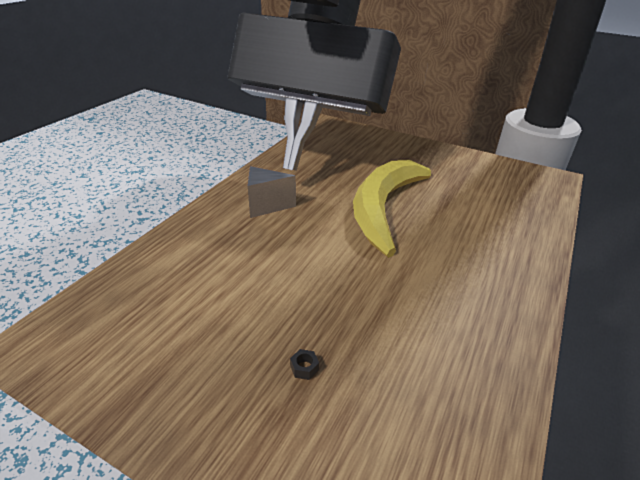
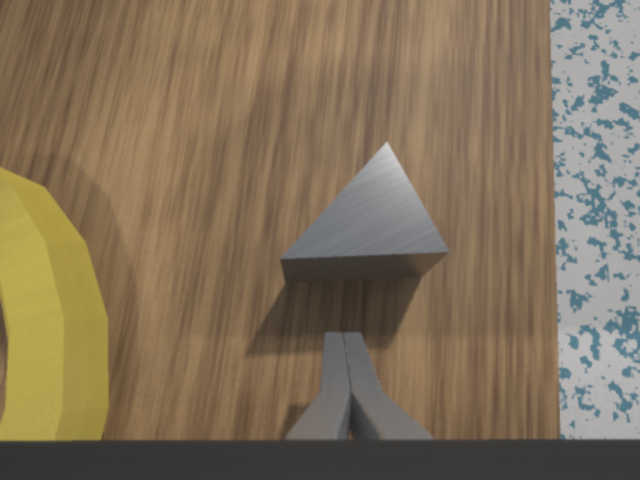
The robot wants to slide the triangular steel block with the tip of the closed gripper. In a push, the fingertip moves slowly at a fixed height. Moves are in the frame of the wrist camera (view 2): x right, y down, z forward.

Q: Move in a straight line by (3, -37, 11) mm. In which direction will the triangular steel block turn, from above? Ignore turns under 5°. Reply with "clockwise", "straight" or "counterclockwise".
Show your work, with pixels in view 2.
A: The push goes from (342, 351) to (351, 218).
In view 2, it goes mostly up.
The center of mass is at (365, 233). Projected to the push's height, it's at (368, 226).
The push's line passes left of the center of mass.
Pushing up, left of the center of mass, turns it clockwise.
Answer: clockwise
